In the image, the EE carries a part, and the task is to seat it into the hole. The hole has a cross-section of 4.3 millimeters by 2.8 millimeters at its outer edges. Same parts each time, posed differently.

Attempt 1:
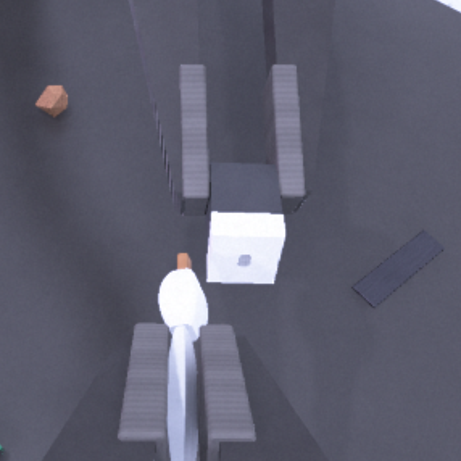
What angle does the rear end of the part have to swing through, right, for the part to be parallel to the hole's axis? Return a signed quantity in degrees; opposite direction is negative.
0

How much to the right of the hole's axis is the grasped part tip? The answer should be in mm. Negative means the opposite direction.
-13.3
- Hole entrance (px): (244, 260)
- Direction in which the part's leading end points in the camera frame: [-0.01, -0.78, 0.63]

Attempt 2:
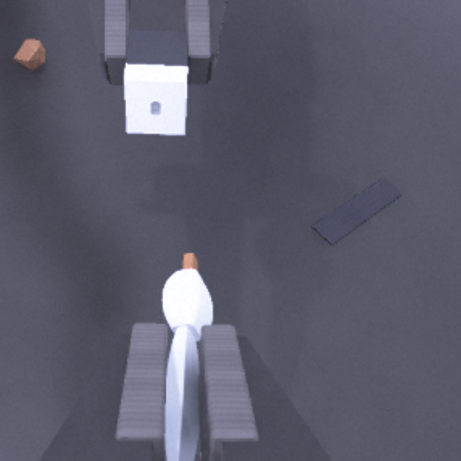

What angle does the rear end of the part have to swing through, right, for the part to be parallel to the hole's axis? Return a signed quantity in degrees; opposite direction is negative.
2

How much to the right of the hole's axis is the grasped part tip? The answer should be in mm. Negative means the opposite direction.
9.3
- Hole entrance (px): (155, 108)
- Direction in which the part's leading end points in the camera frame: [0.03, -0.78, 0.63]

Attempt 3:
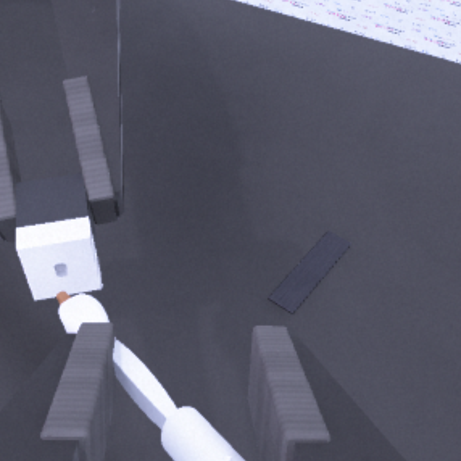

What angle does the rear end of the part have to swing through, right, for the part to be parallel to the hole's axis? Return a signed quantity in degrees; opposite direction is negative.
-22

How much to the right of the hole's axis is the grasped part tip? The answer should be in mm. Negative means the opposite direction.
-0.2
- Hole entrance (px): (61, 270)
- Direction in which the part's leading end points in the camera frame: [-0.58, -0.42, 0.70]

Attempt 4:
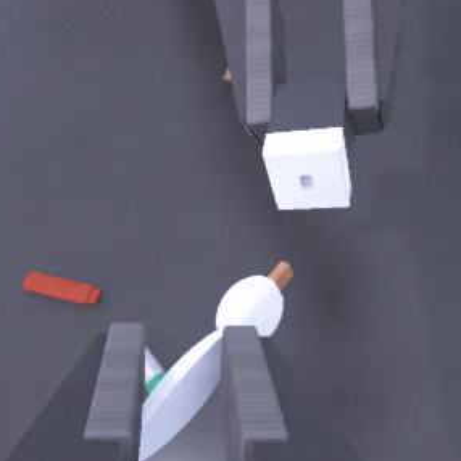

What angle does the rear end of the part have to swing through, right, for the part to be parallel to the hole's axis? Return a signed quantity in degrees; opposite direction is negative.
28

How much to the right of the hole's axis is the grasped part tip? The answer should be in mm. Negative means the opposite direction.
-1.3
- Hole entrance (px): (306, 182)
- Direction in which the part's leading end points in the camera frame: [0.64, -0.70, 0.32]

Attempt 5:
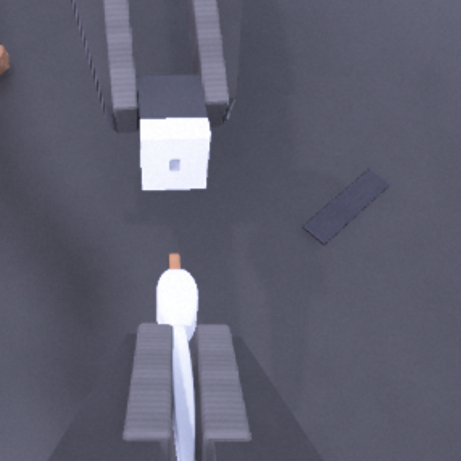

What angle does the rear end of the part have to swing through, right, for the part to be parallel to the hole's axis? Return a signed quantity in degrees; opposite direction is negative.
1

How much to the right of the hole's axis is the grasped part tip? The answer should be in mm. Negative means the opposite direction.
-2.4
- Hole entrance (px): (175, 165)
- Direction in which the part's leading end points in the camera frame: [-0.08, -0.77, 0.63]

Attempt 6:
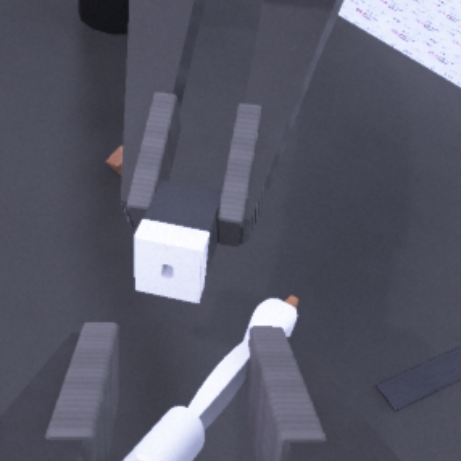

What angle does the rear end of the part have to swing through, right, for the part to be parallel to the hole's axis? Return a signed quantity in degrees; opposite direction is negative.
19

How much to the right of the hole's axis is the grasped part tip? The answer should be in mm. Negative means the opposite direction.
29.2
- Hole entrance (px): (167, 271)
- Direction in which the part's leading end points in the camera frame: [0.49, -0.39, 0.78]

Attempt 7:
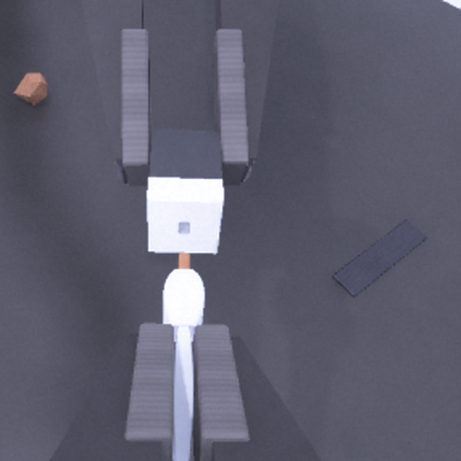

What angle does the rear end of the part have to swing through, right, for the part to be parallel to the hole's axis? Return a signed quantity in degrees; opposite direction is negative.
0

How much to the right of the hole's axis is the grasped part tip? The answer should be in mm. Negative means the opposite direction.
0.0
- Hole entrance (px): (184, 228)
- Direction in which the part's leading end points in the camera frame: [-0.01, -0.78, 0.63]

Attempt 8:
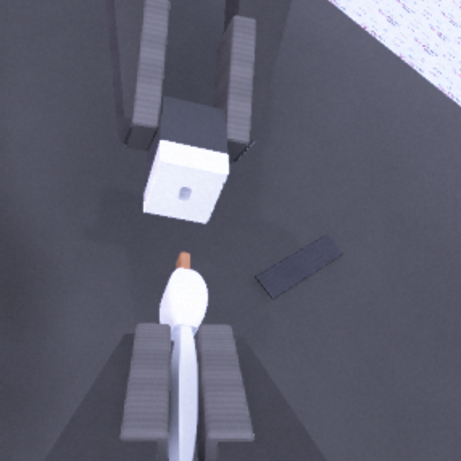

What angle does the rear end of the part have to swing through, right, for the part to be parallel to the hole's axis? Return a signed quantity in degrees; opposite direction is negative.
0

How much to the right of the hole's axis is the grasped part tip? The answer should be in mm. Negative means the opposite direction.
-0.1
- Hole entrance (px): (184, 193)
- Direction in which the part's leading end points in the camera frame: [-0.01, -0.78, 0.63]
